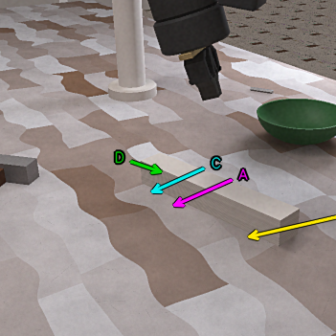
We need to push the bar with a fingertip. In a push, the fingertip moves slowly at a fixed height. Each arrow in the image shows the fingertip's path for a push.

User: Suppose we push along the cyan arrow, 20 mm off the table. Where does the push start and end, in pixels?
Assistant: From (203, 168) to (152, 191)

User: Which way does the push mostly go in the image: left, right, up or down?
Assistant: left

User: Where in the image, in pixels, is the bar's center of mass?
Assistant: (213, 194)

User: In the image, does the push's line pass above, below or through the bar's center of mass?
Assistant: Above it

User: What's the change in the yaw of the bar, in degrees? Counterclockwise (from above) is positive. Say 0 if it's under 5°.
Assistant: 35
